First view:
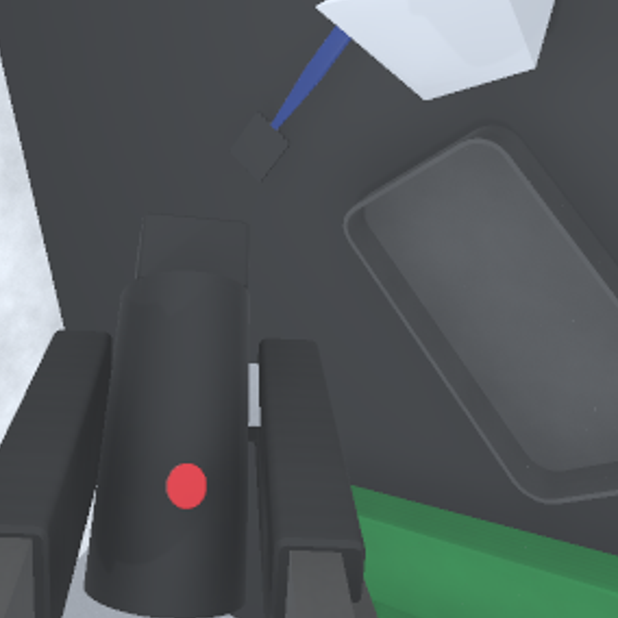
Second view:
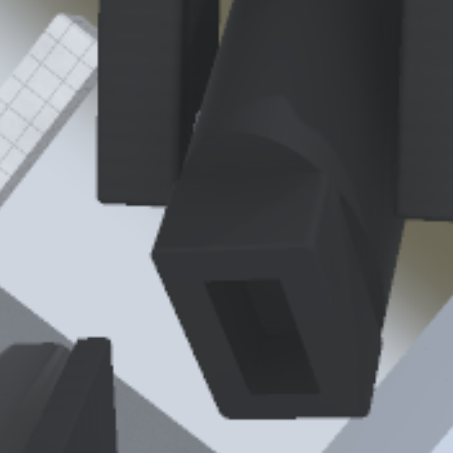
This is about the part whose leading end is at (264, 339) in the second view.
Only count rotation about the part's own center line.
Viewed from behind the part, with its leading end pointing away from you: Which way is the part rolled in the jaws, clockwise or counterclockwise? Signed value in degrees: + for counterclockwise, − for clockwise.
-8
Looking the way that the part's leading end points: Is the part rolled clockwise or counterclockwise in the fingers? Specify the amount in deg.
clockwise, 8°
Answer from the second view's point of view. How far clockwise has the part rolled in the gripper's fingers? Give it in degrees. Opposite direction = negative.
-8
